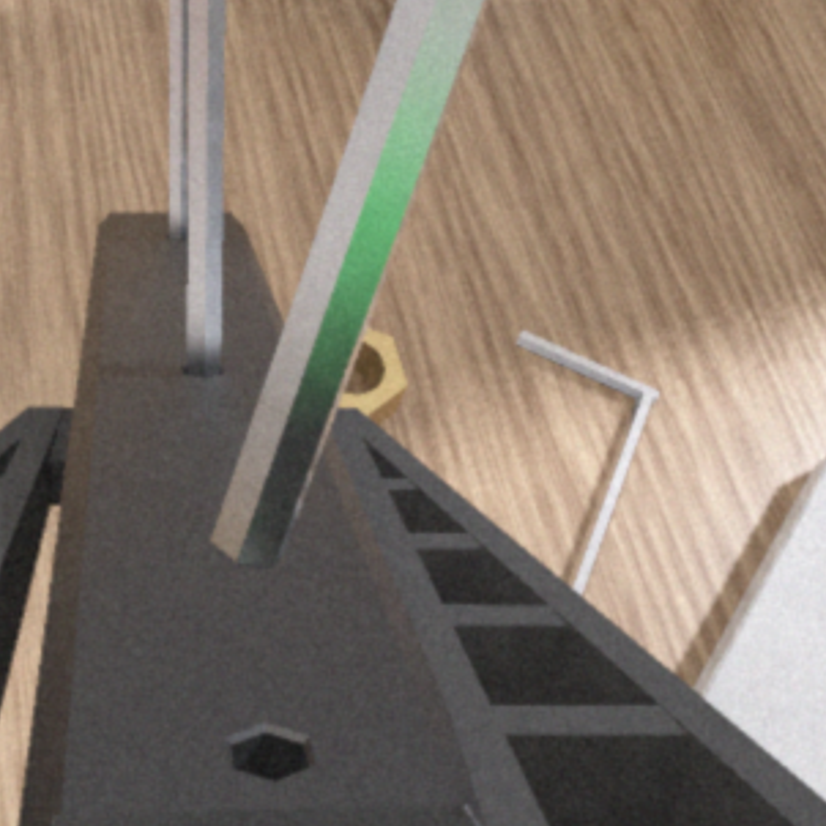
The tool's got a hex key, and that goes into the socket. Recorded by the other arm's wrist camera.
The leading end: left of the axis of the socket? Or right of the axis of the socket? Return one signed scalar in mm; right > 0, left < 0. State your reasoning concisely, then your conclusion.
Leading end at [246, 551], socket at [269, 751]
Gap along the axis ≈ 11.2 mm
Pushed straight in, it lands at [241, 757]
Its miss has a component of 27.8 px left
Scale that way ≈ 20.24 px/mm
Offset = 27.8 / 20.24 = 1.4 mm
=> -1.4
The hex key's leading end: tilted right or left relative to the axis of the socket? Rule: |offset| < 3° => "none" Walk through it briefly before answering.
Leading end at [246, 551]
20 mm back along its center line: [395, 132]
If it were straight, that would be at [255, 107]
The difference has a component of 140.4 px right
At about 24.71 px/mm, that's 140.4 / 24.71 = 5.7 mm
Its tail end leans asin(5.7 / 20) = 17° that way, so its leading end points left
=> Left
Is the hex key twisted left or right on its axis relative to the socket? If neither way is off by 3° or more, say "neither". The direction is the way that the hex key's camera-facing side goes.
Left
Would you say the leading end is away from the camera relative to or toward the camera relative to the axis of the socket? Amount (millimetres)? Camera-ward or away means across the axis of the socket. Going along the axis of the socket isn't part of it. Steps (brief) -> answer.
Leading end at [246, 551], socket at [269, 751]
Gap along the axis ≈ 11.2 mm
Pushed straight in, it lands at [241, 757]
Its miss has a component of 7.1 px toward the camera
Scale that way ≈ 11.99 px/mm
Offset = 7.1 / 11.99 = 0.6 mm
=> Toward, 0.6 mm
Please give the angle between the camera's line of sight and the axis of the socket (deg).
55°
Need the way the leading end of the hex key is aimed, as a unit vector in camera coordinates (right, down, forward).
[-0.29, 0.88, 0.36]
